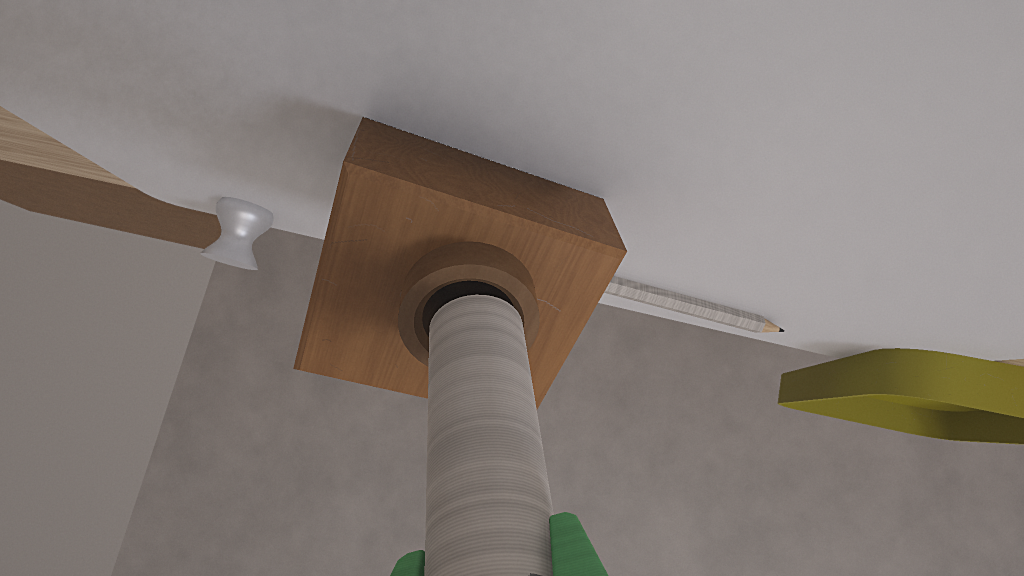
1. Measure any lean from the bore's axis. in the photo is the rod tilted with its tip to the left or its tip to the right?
left
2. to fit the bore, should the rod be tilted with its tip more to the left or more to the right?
right
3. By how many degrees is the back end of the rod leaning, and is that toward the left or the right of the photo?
2°, toward the right.
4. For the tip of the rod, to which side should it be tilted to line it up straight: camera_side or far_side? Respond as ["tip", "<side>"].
["tip", "far_side"]
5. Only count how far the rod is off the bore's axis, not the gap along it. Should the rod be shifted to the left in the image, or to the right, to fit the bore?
It should be shifted to the left.
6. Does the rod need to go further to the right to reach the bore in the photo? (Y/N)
N
